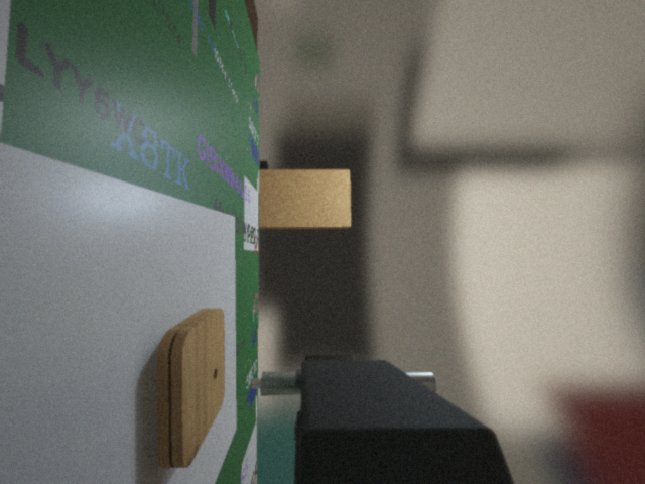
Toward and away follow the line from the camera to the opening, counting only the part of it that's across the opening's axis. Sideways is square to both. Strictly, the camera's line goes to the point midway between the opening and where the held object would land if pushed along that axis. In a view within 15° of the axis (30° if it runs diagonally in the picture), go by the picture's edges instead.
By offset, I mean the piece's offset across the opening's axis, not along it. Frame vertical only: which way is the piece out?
Toward the bottom

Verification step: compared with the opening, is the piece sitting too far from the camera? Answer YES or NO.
YES

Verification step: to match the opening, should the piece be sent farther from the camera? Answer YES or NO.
NO

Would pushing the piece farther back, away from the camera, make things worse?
Yes
